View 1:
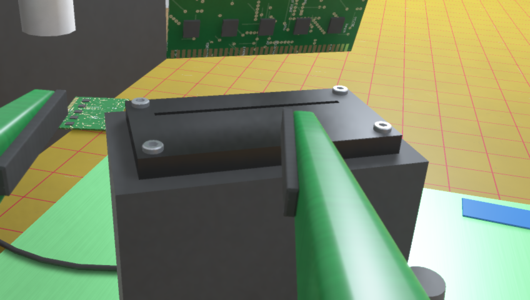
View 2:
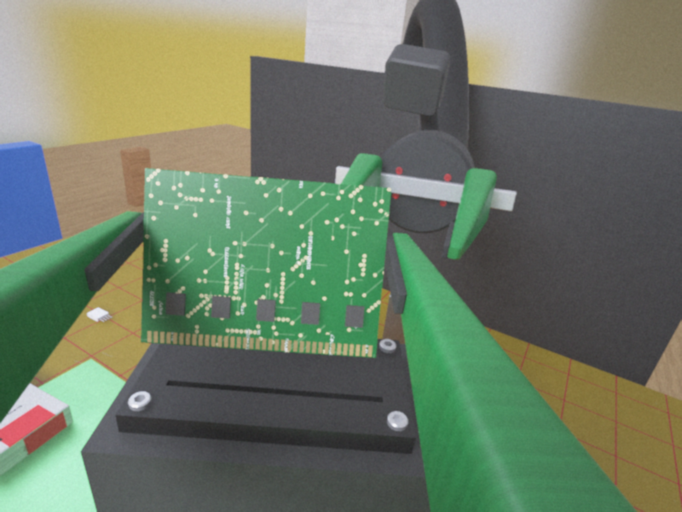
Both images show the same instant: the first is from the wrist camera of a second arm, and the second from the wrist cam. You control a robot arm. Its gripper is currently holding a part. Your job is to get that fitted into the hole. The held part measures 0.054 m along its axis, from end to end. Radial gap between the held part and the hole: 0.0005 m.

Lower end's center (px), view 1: [263, 54]
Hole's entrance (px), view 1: [251, 107]
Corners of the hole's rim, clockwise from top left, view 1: [155, 112], [335, 100], [338, 102], [156, 115]
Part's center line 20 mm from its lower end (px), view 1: [272, 9]
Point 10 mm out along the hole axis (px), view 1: [252, 83]
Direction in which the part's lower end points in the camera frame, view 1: [-0.17, 0.69, 0.70]
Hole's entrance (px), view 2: [275, 391]
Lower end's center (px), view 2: [259, 349]
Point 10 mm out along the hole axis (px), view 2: [276, 369]
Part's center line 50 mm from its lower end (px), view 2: [269, 192]
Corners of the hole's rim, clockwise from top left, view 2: [170, 380], [380, 396], [381, 402], [167, 385]
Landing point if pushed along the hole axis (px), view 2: [259, 397]
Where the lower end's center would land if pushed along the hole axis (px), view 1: [260, 103]

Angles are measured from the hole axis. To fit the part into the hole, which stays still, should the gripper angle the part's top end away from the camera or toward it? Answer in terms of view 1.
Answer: Angle the top end 19.0 degrees away from the camera.

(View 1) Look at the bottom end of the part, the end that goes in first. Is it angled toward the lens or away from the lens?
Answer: away

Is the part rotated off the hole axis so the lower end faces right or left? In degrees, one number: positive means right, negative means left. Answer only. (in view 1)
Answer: -6.5

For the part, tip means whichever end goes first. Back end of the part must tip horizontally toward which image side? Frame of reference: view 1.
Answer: Left

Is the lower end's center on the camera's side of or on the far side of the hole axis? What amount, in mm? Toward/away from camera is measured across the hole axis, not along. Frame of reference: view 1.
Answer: Far side, 4.7 mm

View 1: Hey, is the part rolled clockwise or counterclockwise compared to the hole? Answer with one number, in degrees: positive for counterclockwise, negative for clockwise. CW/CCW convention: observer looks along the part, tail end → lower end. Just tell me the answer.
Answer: 1.0

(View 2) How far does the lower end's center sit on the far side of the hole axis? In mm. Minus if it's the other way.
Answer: -2.6

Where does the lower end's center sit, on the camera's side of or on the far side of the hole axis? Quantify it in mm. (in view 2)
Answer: Camera's side, 2.6 mm
